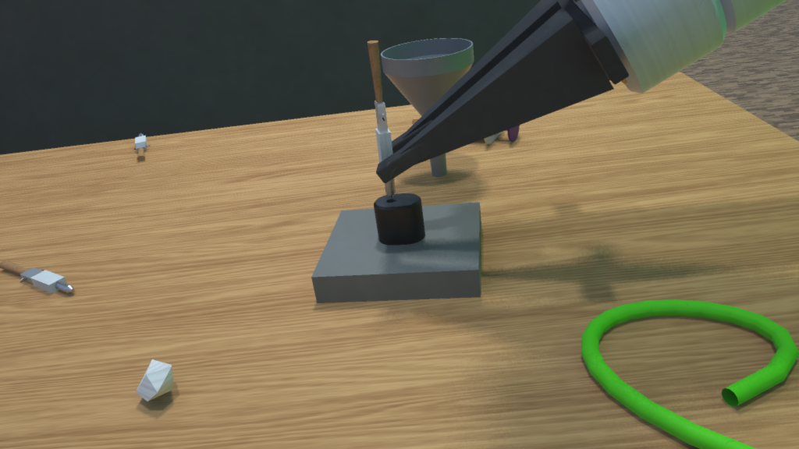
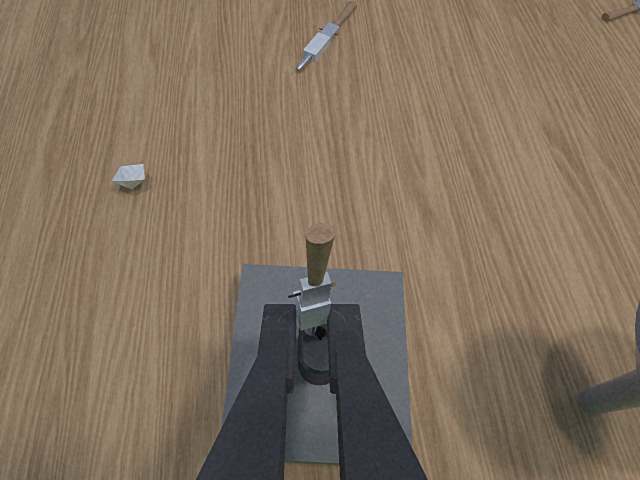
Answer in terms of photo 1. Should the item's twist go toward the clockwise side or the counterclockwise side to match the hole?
clockwise
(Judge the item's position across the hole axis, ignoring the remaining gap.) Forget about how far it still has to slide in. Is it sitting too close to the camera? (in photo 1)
Yes
